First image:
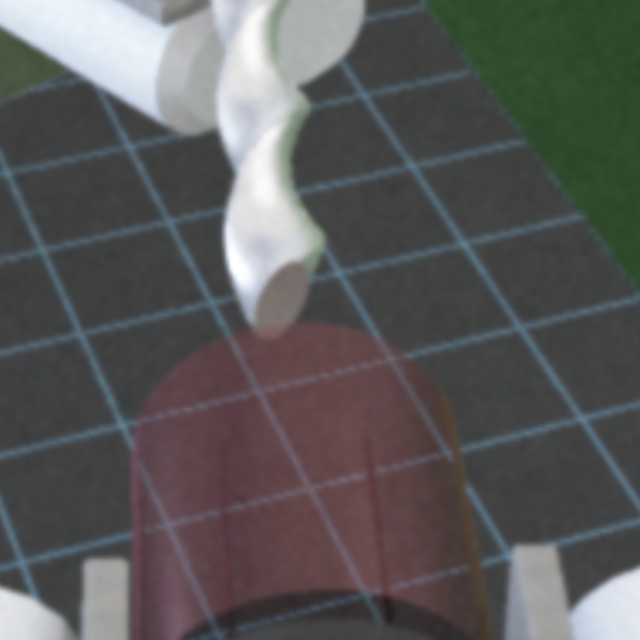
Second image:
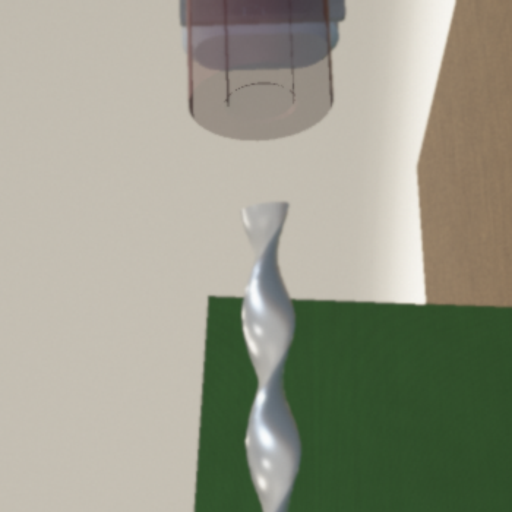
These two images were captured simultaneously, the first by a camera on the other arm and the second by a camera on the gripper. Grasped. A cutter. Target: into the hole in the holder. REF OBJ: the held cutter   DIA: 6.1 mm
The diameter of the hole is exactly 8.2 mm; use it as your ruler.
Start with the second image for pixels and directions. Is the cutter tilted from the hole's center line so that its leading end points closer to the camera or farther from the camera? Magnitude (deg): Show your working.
If it were straight, the cutter would be seen about 65° from end-on
It's seen about 65° from end-on
Its tail end leans 65 - 65 = 0°
Answer: 0°
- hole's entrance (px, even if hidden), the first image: (294, 452)
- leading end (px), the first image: (281, 300)
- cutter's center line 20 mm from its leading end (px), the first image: (264, 116)
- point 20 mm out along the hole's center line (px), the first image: (275, 236)
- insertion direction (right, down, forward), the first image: [0.02, 0.62, -0.79]
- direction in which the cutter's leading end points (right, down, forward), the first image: [0.02, 0.62, -0.79]
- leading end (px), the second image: (264, 208)
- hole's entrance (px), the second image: (260, 104)
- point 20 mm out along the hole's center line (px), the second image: (266, 259)
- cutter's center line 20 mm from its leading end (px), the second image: (270, 370)
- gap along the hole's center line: 13.6 mm
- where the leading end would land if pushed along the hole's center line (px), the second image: (260, 104)
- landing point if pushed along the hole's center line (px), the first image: (294, 452)
